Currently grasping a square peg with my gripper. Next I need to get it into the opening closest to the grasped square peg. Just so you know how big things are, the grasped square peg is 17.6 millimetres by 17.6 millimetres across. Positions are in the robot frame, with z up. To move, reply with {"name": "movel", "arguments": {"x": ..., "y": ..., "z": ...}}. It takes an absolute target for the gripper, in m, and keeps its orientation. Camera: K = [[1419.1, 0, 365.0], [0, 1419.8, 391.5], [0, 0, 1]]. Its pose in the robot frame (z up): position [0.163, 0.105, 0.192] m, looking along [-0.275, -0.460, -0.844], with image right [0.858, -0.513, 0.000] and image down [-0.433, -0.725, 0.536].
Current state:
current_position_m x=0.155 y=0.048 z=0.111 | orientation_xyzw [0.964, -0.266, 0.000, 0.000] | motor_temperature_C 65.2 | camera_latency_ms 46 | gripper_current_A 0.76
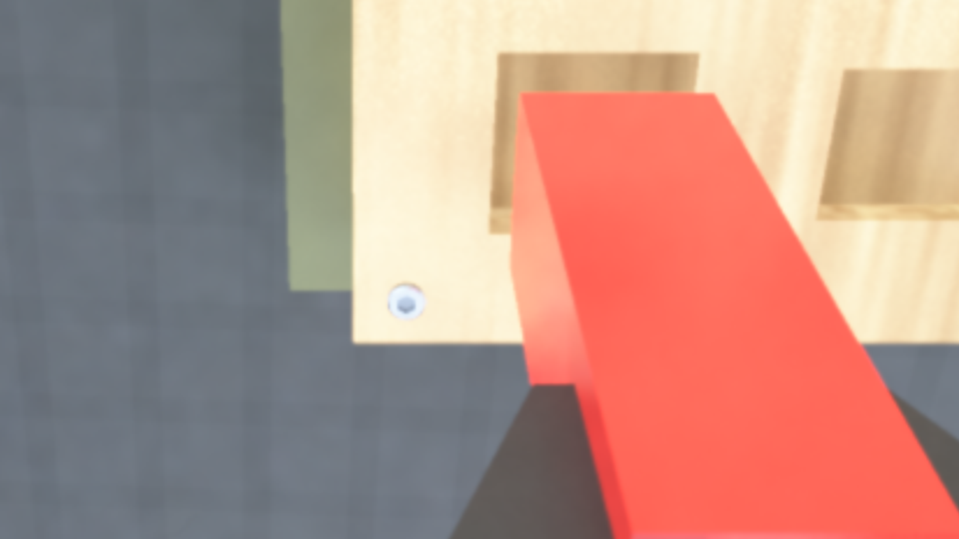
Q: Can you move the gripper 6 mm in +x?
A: {"name": "movel", "arguments": {"x": 0.161, "y": 0.048, "z": 0.111}}

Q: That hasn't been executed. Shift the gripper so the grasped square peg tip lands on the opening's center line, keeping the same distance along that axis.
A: {"name": "movel", "arguments": {"x": 0.155, "y": 0.048, "z": 0.111}}
